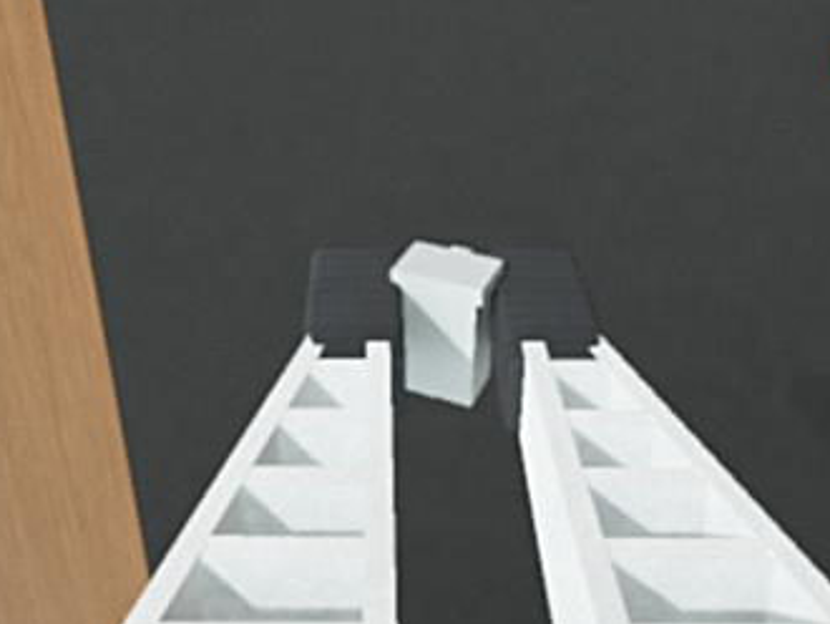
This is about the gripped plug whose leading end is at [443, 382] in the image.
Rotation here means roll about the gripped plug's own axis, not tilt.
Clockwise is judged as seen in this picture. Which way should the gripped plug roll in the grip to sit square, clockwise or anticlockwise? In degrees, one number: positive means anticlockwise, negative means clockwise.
24
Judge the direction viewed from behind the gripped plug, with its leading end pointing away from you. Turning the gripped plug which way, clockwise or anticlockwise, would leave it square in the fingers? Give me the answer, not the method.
Anticlockwise
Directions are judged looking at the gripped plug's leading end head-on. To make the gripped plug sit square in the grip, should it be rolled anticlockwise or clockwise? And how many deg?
Clockwise, 24°
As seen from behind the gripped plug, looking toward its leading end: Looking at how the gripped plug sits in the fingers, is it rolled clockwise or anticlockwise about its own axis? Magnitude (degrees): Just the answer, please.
Clockwise, 24°
